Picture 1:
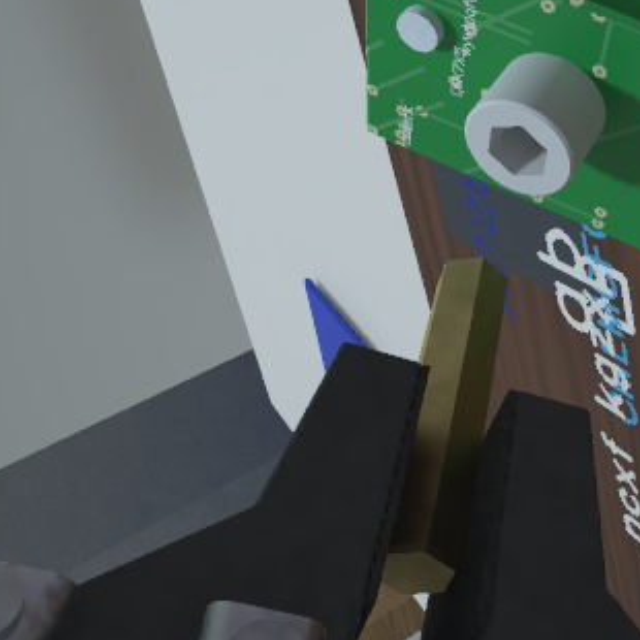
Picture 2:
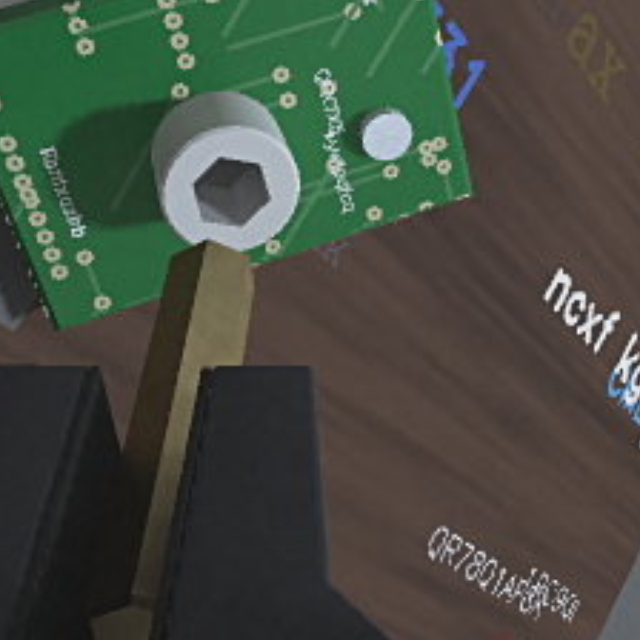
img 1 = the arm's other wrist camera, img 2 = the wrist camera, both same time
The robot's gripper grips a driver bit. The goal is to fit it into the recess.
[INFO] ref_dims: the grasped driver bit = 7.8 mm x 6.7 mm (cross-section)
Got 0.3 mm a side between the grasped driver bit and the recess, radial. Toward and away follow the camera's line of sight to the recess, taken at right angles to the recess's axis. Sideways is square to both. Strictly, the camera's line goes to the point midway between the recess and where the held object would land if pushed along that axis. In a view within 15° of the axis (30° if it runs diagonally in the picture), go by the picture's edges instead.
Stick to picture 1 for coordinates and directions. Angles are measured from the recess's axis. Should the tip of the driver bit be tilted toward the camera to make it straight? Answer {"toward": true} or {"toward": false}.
{"toward": true}

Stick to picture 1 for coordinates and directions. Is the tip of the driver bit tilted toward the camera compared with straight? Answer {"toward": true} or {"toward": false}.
{"toward": false}

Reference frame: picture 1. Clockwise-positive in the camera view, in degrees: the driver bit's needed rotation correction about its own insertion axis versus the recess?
-10°

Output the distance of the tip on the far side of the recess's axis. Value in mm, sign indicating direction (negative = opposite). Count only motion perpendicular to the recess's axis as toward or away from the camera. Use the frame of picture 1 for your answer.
1.3

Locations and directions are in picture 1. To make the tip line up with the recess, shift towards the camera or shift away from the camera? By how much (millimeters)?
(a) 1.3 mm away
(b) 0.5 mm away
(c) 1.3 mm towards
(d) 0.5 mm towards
c
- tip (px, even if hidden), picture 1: (473, 279)
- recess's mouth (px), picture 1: (517, 151)
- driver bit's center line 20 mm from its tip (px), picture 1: (441, 434)
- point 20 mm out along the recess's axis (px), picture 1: (433, 270)
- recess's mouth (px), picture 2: (231, 192)
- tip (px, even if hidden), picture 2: (213, 268)
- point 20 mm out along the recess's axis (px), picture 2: (263, 293)
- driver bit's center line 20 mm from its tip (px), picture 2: (174, 461)
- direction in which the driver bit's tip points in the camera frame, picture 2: [0.03, -0.60, 0.80]
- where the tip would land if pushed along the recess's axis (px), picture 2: (191, 182)
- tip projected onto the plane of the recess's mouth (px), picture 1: (540, 176)

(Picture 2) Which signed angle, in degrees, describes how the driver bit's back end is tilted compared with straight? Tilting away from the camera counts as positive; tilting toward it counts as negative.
+11°
